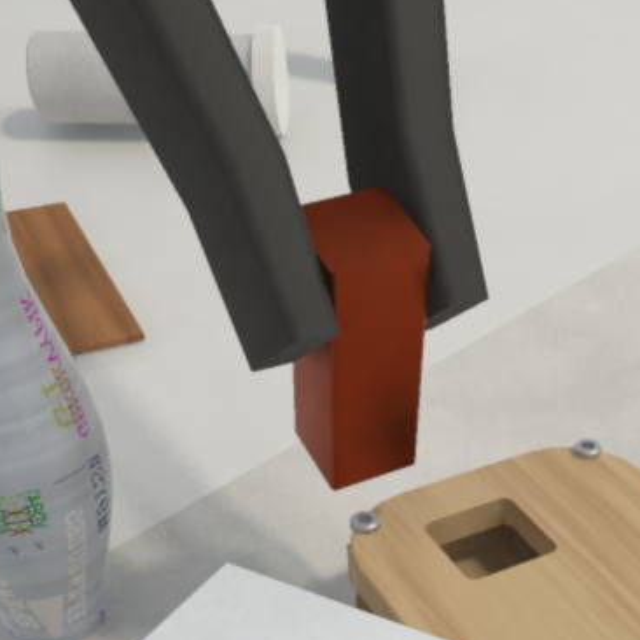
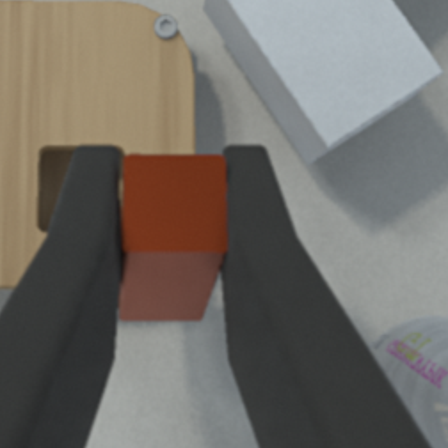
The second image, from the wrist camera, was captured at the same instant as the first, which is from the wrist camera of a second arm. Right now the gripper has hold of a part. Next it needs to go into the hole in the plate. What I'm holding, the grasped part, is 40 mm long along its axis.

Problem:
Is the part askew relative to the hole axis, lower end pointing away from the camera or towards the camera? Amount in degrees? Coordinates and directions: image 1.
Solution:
Away, 13°

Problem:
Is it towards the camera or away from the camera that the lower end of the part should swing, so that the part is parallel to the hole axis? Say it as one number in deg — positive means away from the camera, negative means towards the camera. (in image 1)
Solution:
-13

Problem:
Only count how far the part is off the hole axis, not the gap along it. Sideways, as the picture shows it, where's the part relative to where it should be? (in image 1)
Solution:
Too far left

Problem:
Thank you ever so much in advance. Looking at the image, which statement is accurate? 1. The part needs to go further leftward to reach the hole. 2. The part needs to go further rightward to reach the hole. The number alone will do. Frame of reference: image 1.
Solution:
2

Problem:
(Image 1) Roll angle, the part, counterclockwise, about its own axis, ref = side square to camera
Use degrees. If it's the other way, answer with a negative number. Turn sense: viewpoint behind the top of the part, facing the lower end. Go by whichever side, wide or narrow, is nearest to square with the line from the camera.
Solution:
27

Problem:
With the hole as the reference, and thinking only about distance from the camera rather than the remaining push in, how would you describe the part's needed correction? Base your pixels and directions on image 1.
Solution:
Closer to the camera

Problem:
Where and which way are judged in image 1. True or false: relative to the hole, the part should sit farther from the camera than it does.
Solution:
False

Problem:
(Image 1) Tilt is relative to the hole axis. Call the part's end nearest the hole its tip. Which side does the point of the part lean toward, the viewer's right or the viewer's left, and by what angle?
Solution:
The viewer's left, 4°

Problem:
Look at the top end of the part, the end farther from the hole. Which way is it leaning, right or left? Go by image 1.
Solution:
Right
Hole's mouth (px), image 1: (490, 537)
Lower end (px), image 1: (355, 446)
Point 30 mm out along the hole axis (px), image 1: (490, 368)
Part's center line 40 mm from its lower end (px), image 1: (358, 231)
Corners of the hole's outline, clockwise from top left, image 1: (420, 525), (508, 495), (561, 549), (470, 582)
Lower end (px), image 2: (160, 279)
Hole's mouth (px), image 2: (81, 188)
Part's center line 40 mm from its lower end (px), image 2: (175, 203)
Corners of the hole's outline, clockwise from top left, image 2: (38, 145), (125, 145), (124, 233), (35, 233)
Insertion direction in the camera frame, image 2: [-0.03, 0.25, 0.97]
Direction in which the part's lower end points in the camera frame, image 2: [-0.05, 0.46, 0.88]
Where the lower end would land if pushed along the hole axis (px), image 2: (159, 281)
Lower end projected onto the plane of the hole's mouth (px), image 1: (359, 508)
